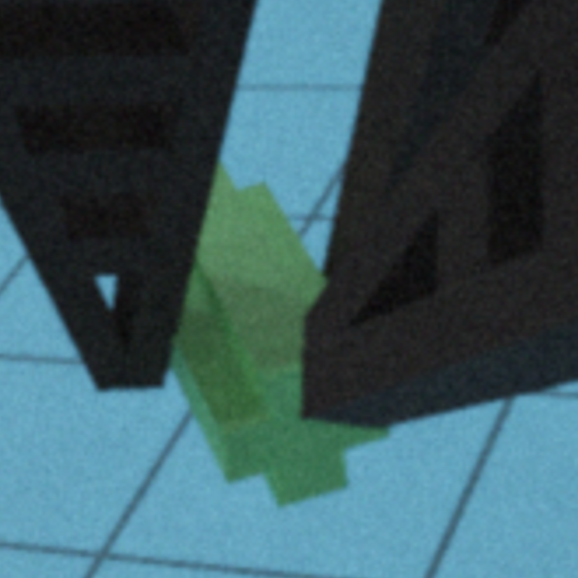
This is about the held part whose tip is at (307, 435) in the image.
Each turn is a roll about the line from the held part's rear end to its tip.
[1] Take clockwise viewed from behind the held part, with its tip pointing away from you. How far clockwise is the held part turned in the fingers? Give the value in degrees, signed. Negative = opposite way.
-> +15.0
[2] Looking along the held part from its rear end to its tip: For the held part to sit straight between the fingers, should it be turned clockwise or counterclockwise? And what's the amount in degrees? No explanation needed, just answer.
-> 15.0 deg counterclockwise
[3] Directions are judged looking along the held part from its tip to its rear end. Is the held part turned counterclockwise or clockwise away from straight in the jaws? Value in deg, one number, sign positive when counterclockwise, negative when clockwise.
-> +15.0
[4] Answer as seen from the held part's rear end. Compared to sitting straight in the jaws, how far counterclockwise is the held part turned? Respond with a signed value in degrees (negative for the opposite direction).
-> -15.0
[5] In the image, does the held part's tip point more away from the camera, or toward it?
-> toward
